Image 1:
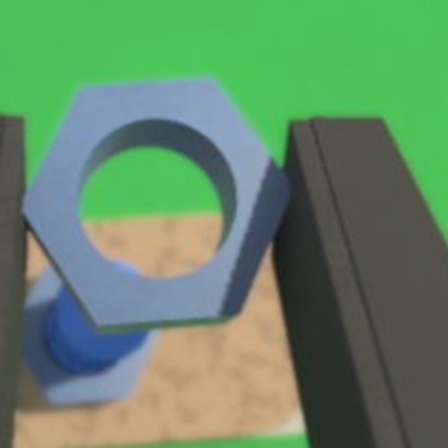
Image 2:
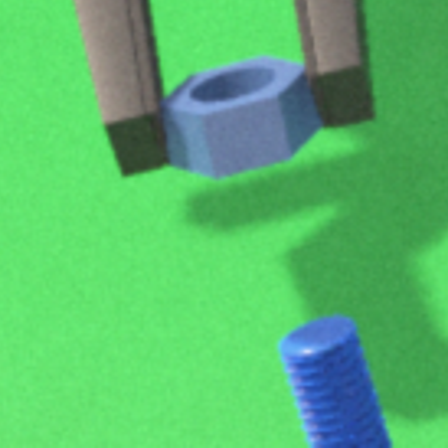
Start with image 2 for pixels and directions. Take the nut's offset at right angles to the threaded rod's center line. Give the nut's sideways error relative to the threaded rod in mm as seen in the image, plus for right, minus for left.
-1.1 mm
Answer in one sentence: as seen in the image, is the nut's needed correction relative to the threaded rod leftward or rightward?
Its needed correction is rightward.
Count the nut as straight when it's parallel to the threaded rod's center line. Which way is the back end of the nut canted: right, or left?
It's canted right.
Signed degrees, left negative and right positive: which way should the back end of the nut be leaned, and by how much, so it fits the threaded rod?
-4°
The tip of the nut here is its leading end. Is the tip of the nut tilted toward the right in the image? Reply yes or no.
no
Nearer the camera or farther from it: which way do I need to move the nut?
Farther from it.
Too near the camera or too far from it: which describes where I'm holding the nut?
Too near the camera.
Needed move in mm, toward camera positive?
-3.9 mm
